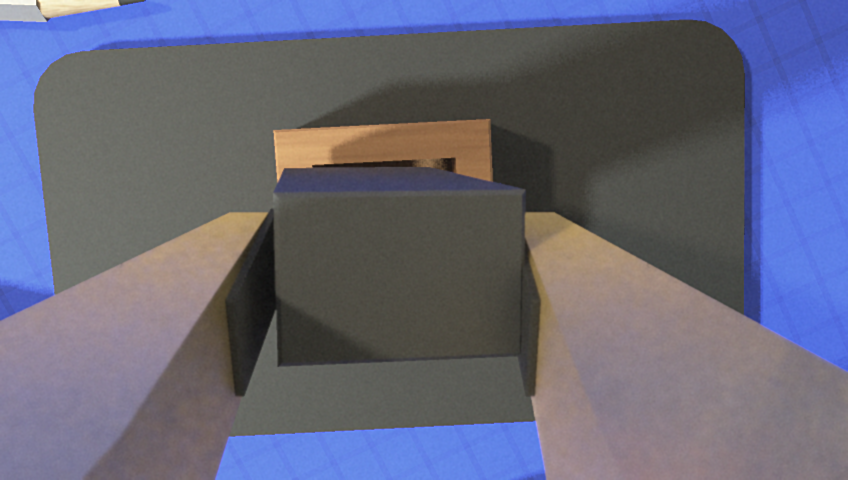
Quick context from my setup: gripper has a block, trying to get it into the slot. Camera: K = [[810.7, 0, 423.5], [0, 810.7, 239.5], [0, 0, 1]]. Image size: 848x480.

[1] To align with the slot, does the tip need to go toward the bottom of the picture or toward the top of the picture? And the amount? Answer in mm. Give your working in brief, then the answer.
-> Tip at [357, 216], slot at [386, 211]
Gap along the axis ≈ 5.2 mm
Pushed straight in, it lands at [360, 213]
Its miss has a component of 2.2 px toward the bottom of the picture
Scale that way ≈ 5.78 px/mm
Offset = 2.2 / 5.78 = 0.4 mm
Answer: 0.4 mm up
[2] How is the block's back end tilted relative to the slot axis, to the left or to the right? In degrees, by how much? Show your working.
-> Tip at [357, 216]
50 mm back along its center line: [392, 262]
If it were straight, that would be at [321, 269]
The difference has a component of 70.6 px to the right
At about 9.53 px/mm, that's 70.6 / 9.53 = 7.4 mm
Its back end leans asin(7.4 / 50) = 9° that way, so its tip points to the left
Answer: 9 degrees right
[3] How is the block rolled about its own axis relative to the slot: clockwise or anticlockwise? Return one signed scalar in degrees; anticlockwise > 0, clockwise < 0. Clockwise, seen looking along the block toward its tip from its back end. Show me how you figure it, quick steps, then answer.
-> Across its tip, its midline runs from [288, 217] to [425, 215]
Matched to the slot, that would run from [288, 221] to [425, 212]
So it's rolled about 3° clockwise
Answer: -3
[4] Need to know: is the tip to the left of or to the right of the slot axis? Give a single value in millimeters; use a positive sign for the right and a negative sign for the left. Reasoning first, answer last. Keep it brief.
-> Tip at [357, 216], slot at [386, 211]
Gap along the axis ≈ 5.2 mm
Pushed straight in, it lands at [360, 213]
Its miss has a component of 26.6 px to the left
Scale that way ≈ 5.81 px/mm
Offset = 26.6 / 5.81 = 4.6 mm
Answer: -4.6
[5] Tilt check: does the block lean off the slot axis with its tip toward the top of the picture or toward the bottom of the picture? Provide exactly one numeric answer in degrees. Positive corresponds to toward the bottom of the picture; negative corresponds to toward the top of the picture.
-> 1
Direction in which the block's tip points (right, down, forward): [-0.15, -0.13, 0.98]
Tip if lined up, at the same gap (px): [385, 214]
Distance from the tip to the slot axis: 4.6 mm
